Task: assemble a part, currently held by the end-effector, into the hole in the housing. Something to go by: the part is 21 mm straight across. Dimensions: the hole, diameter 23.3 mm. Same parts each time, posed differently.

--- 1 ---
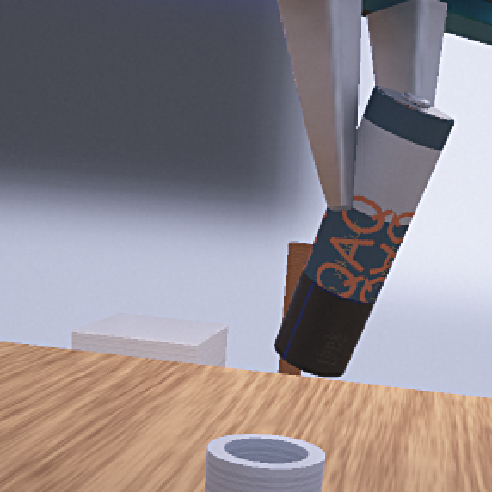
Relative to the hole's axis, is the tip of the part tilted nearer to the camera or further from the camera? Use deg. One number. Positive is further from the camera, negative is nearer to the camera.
13
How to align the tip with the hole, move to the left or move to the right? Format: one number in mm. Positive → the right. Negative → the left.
-9.5
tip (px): x=309, y=358
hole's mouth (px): x=266, y=450

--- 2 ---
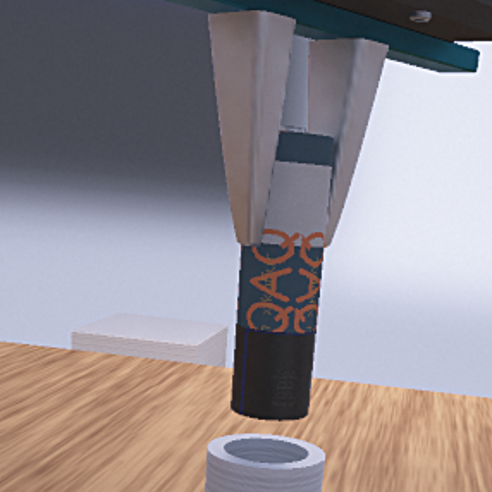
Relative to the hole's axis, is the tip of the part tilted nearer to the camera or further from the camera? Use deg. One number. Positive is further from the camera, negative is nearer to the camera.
0
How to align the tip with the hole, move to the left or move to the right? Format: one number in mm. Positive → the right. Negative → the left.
0.0
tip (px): x=269, y=411
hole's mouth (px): x=266, y=450

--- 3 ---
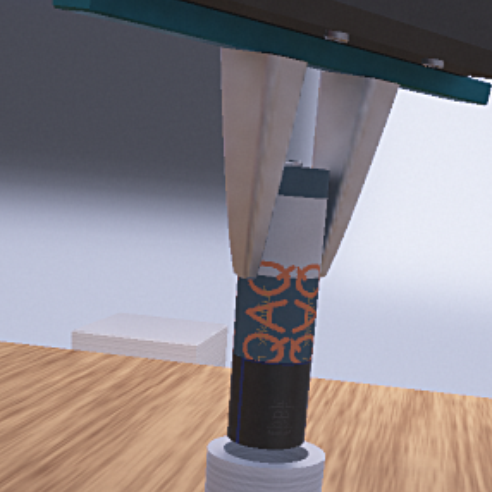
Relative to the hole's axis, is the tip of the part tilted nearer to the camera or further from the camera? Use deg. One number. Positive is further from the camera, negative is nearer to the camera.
0
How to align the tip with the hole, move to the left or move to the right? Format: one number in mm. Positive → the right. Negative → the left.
0.5
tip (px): x=265, y=439
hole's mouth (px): x=266, y=450

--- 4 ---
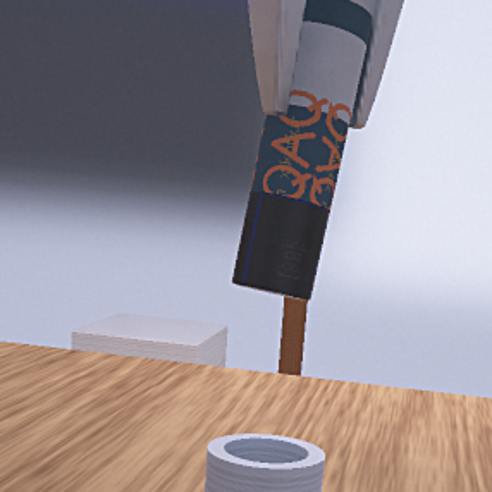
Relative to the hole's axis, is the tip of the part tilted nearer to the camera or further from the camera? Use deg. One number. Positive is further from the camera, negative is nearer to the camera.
-8
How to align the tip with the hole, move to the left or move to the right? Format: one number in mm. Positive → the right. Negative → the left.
2.1
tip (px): x=270, y=292
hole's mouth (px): x=266, y=450

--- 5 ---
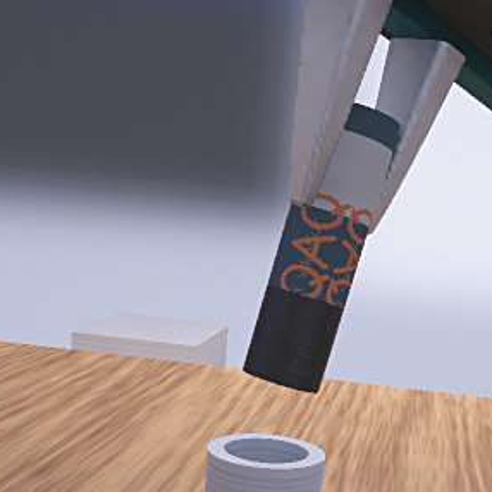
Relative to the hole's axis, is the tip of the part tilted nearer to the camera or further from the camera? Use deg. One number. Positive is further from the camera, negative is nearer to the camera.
-7
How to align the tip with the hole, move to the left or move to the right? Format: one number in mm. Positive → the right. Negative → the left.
-2.2
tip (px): x=280, y=382
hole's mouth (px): x=266, y=450

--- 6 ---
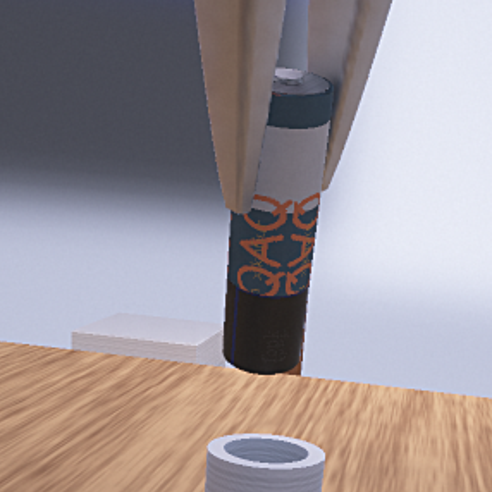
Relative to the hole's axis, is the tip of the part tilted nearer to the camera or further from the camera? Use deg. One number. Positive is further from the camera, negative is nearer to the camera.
21
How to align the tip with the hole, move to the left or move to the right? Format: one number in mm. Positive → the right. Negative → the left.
3.4
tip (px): x=261, y=354
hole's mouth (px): x=266, y=450

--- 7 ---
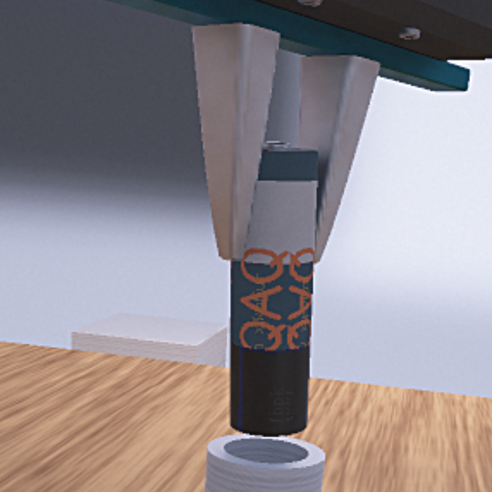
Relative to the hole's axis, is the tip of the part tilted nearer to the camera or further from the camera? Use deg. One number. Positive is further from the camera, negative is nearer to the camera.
3
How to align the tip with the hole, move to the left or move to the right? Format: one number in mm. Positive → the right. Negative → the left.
0.0
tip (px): x=268, y=425
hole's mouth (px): x=266, y=450

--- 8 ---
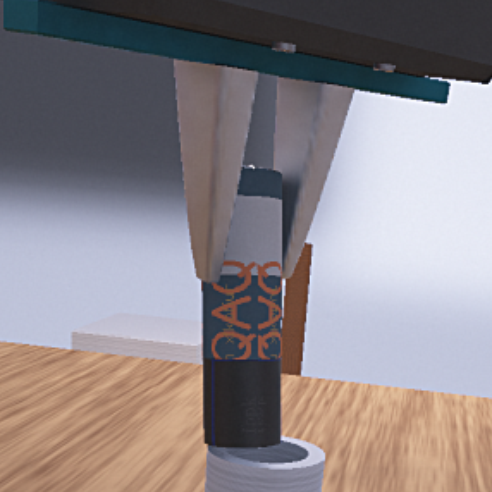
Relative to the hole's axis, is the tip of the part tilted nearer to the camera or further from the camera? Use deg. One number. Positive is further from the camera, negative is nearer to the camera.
-8
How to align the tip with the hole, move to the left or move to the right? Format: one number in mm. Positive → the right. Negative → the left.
6.6
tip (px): x=242, y=443
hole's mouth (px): x=266, y=450
